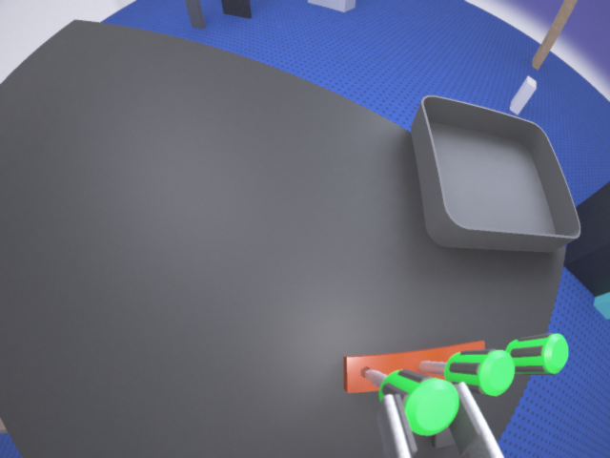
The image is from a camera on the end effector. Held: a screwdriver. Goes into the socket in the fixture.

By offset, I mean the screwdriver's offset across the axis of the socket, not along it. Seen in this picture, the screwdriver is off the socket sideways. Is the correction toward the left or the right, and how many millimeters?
Toward the left, 1 mm
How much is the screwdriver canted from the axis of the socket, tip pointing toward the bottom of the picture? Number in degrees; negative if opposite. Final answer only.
-2
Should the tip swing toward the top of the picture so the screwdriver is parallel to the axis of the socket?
no
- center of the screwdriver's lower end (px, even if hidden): [370, 374]
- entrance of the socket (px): [366, 372]
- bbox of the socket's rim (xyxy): [360, 367, 371, 378]
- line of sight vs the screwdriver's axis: 16 degrees
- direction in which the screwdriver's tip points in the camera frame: [0.00, 0.37, 0.93]
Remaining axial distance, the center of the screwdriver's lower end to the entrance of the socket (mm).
Can't tell exactly when looking along the axis: roughly 0 to 21 mm. A look from the side would help.
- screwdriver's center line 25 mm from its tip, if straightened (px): [379, 378]
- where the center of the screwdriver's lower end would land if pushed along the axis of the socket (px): [368, 373]
